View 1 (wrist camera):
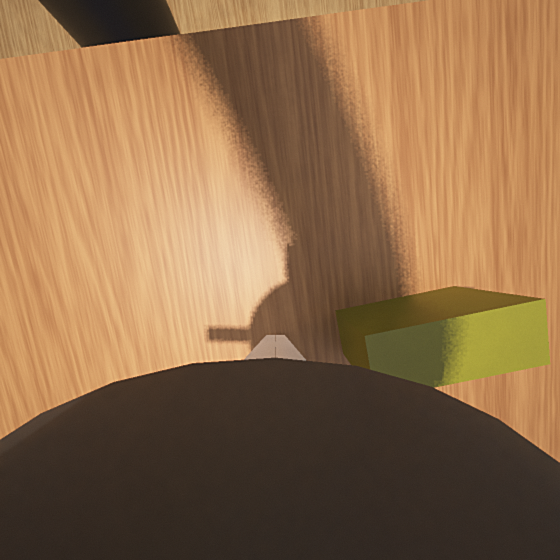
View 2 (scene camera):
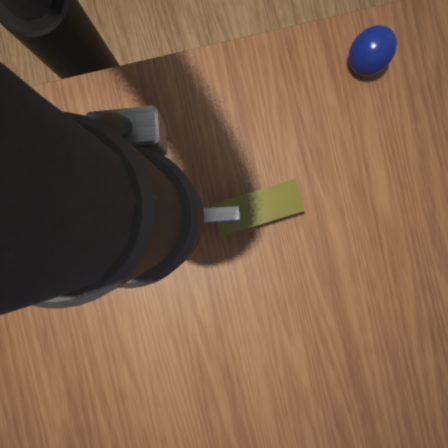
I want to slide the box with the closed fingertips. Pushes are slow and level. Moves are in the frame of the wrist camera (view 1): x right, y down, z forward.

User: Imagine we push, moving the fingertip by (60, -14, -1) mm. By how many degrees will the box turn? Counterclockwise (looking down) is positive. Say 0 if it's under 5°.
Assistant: -12
